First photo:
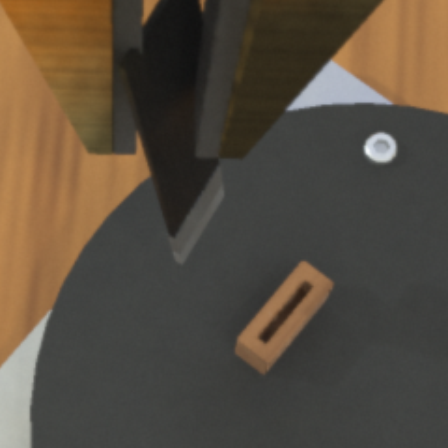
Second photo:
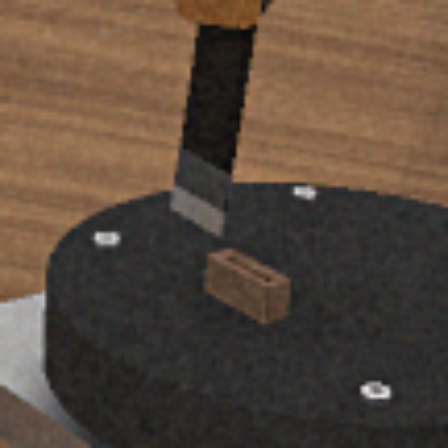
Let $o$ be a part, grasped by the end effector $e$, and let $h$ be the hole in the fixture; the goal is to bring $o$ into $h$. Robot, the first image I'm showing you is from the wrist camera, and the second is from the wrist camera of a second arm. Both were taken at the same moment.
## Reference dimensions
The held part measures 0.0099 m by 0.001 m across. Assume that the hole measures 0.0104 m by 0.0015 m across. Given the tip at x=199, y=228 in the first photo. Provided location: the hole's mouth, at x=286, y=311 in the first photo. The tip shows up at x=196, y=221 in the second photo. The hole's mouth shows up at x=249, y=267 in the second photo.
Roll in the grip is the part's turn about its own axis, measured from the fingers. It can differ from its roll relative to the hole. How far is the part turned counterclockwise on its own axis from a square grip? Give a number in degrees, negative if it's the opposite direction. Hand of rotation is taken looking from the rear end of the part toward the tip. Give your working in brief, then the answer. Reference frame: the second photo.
Across its tip, its midline runs from x=172, y=207 to x=221, y=235
Square in the fingers, that would run from x=164, y=213 to x=229, y=228
So it's rolled about 30° clockwise
So: -30
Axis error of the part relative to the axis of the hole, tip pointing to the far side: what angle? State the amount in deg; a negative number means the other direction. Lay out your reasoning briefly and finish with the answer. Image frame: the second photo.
If it were straight, the part would be seen about 68° from end-on
It's seen about 62° from end-on
Its rear end leans 68 - 62 = 6° to the near side, so its tip points to the far side
So: 6
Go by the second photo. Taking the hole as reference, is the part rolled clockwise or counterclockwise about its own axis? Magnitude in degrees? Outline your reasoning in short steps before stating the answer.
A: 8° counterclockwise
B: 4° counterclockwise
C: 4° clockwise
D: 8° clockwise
Across its tip, its midline runs from x=172, y=207 to x=221, y=235
Matched to the hole, that would run from x=175, y=206 to x=217, y=236
So it's rolled about 8° counterclockwise
So: A
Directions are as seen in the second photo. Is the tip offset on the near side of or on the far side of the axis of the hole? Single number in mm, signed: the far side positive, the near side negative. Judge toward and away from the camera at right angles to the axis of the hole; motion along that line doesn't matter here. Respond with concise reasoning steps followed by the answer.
The second photo: tip at x=196, y=221, hole at x=249, y=267
The first photo: tip at x=199, y=228, hole at x=286, y=311
Let g be the gap along the axis, d the offset away from the second photo's camera, and s the offset to the right in the second photo
s ≈ -8.6 mm
In the second photo it looks 6.0 mm out along the axis: 0.92 g + 0.39 d + 0.01 s = 6.0
In the first photo it looks -13.6 mm across the axis (right is positive): 0.86 d + 0.5 s = -13.6
Solving: g = 11.2 mm, d = -10.8 mm
So: -10.8
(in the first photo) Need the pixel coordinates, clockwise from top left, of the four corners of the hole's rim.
x=305, y=279, x=314, y=285, x=266, y=343, x=257, y=336
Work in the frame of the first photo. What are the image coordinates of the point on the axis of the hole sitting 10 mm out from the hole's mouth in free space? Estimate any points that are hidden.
x=296, y=285
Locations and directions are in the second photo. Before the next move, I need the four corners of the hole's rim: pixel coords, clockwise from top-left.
x=223, y=256, x=231, y=255, x=274, y=278, x=267, y=280
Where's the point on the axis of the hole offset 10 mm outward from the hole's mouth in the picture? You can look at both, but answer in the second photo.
x=255, y=207
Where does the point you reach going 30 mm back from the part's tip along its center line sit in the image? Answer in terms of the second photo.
x=226, y=29
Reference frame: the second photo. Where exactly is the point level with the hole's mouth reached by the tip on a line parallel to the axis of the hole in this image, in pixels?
x=190, y=290
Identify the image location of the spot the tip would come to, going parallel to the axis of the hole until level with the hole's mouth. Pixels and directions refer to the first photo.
x=196, y=261
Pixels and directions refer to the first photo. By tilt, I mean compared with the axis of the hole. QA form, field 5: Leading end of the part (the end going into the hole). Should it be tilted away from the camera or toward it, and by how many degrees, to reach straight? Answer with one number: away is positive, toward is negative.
-6°
